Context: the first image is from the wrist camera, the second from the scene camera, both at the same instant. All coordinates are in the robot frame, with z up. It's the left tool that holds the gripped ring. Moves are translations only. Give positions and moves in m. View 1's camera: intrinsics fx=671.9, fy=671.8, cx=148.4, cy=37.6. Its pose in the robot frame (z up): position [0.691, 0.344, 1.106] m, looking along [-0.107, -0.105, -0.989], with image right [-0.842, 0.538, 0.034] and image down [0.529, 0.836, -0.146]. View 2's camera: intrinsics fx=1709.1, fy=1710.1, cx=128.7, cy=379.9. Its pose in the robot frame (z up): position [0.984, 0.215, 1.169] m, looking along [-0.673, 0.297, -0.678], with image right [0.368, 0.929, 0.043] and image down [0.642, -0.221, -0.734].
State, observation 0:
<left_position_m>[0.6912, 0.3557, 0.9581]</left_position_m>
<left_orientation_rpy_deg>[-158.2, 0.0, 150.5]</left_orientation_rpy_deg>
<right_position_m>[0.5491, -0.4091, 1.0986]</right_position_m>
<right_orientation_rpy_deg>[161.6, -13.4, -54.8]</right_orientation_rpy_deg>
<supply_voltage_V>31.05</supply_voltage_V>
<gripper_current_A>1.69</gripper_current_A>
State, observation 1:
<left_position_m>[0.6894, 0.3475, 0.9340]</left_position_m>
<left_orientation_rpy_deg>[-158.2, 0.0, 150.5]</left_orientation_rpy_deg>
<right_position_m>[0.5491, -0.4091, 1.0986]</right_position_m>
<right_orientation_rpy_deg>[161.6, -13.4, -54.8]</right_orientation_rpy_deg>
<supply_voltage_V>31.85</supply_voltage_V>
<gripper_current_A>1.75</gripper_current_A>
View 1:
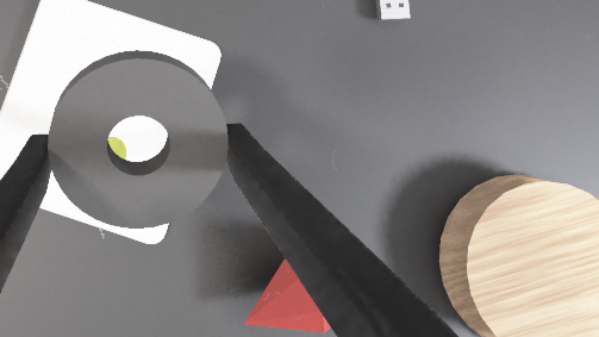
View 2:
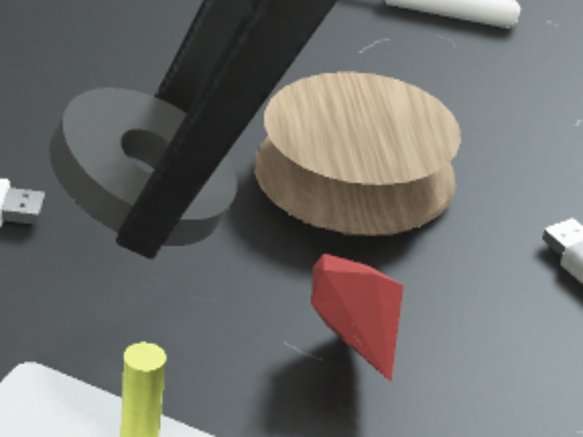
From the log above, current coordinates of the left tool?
[0.6894, 0.3475, 0.9340]

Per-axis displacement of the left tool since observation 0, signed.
[-0.0018, -0.0082, -0.0241]

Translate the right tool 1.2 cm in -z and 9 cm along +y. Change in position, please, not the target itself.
[0.0000, 0.0900, -0.0120]
